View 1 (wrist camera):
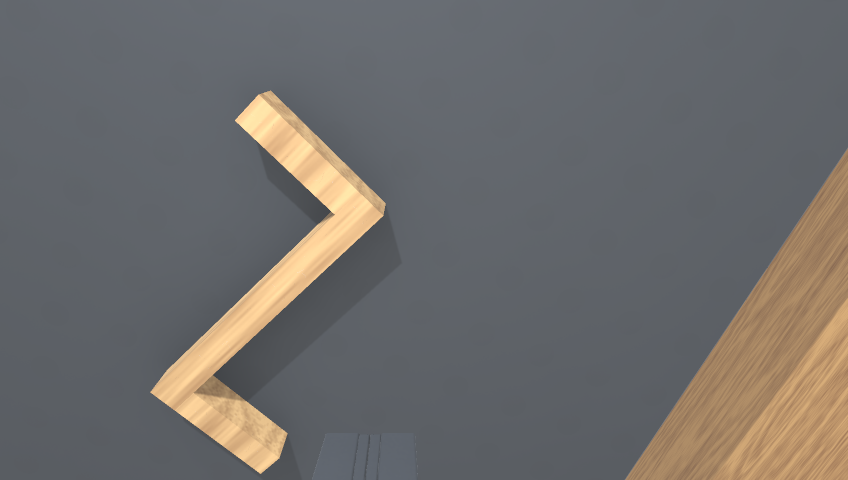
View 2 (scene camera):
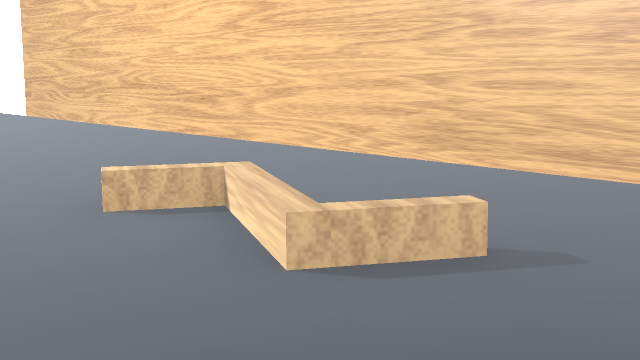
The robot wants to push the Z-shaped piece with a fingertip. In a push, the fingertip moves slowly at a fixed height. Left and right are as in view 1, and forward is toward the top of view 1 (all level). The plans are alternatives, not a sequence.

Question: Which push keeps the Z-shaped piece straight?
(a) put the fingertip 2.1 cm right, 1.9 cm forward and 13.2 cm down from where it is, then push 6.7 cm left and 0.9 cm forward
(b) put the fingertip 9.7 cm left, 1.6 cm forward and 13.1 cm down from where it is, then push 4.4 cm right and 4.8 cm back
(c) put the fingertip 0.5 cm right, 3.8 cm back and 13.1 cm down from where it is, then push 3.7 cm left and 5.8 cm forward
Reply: (b)

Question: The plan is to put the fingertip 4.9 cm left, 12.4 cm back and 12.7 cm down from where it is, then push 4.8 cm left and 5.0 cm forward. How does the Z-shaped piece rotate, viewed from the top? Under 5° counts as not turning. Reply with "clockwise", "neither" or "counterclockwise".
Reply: clockwise

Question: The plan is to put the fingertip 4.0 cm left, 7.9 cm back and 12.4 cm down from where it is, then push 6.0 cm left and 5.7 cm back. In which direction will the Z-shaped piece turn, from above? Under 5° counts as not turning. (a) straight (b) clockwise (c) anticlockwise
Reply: b
